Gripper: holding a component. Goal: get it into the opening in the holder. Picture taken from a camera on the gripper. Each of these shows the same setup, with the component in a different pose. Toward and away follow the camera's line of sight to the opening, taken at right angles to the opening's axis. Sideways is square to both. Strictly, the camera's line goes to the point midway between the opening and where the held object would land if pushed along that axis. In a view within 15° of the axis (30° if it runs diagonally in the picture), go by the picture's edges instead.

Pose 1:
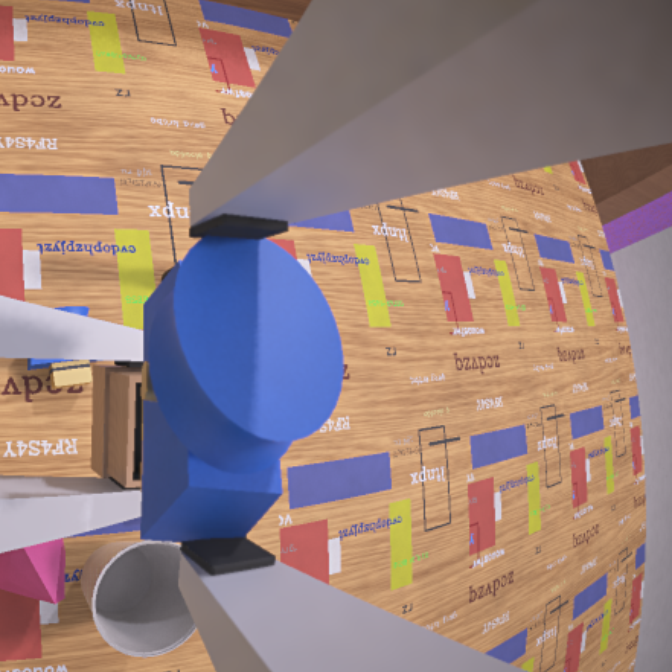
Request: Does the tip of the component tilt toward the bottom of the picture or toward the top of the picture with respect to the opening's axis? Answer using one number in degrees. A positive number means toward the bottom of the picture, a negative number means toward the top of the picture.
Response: 28
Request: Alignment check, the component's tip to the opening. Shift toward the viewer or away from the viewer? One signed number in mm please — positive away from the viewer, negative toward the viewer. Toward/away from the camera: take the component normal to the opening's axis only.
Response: 4
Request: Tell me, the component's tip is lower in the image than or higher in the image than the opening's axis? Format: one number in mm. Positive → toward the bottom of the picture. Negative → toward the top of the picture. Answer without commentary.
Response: 2
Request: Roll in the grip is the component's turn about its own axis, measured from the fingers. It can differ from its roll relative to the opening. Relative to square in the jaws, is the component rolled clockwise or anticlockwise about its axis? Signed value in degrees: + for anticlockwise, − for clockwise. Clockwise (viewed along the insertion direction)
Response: -9
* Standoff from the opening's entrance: 16 mm

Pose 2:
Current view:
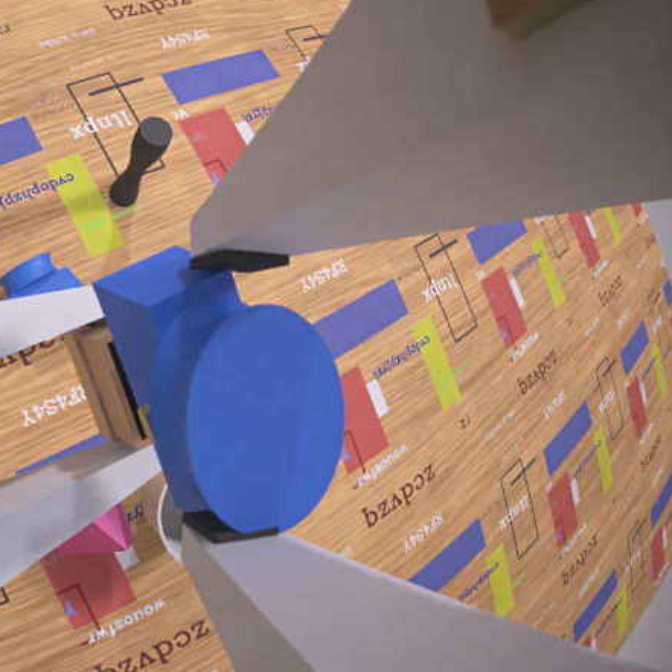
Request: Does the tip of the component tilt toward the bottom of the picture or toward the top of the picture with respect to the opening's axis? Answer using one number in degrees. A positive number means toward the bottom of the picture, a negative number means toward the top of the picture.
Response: -5
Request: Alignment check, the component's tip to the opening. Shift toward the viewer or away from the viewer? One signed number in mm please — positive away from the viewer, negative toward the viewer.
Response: 2
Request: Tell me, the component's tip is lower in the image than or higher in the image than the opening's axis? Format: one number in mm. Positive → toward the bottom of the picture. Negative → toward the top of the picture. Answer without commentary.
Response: -4
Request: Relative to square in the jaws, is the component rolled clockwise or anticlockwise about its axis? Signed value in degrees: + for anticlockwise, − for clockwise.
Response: 25
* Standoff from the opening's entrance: 3 mm

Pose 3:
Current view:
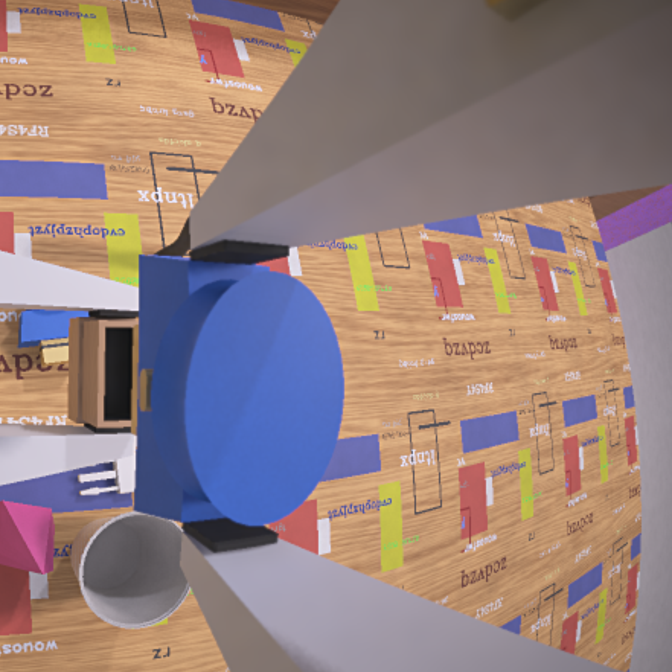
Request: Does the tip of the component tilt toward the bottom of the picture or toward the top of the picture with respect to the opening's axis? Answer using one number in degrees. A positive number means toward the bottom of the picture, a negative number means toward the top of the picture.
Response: 0
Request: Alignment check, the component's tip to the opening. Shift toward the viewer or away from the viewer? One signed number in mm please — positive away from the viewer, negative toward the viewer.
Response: 0
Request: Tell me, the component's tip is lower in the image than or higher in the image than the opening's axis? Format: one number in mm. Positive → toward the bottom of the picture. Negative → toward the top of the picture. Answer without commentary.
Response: 0
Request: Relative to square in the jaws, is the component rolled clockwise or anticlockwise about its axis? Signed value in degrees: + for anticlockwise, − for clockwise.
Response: 0
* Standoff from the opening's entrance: 22 mm

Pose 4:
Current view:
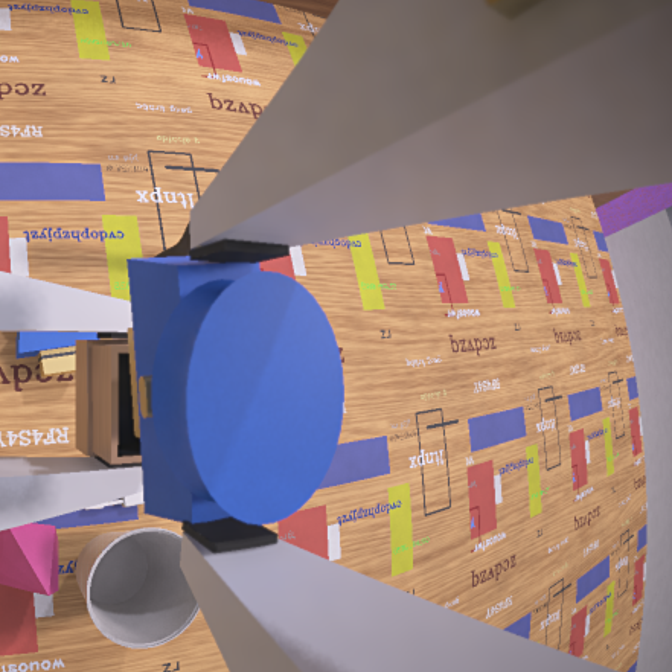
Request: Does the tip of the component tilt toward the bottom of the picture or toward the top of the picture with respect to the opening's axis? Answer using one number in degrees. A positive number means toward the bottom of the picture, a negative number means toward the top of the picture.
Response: 0
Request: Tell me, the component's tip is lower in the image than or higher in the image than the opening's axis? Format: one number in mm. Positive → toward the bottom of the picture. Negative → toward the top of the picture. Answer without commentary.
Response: -7
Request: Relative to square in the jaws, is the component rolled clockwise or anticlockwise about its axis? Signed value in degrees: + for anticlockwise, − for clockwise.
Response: 6
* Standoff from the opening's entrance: 6 mm

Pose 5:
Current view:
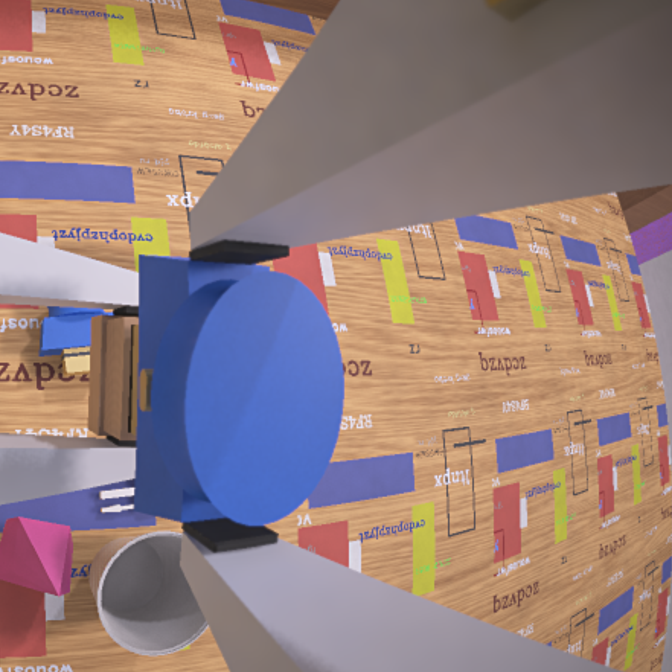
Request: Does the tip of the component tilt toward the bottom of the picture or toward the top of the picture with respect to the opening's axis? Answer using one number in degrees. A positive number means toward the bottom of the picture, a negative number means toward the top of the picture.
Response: -1
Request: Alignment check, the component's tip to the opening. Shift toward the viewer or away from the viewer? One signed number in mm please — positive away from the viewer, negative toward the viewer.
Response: 0
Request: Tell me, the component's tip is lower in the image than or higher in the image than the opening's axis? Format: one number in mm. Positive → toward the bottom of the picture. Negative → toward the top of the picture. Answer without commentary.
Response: 0
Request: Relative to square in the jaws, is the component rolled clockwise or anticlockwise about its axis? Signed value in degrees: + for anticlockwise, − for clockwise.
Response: 0
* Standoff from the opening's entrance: 1 mm
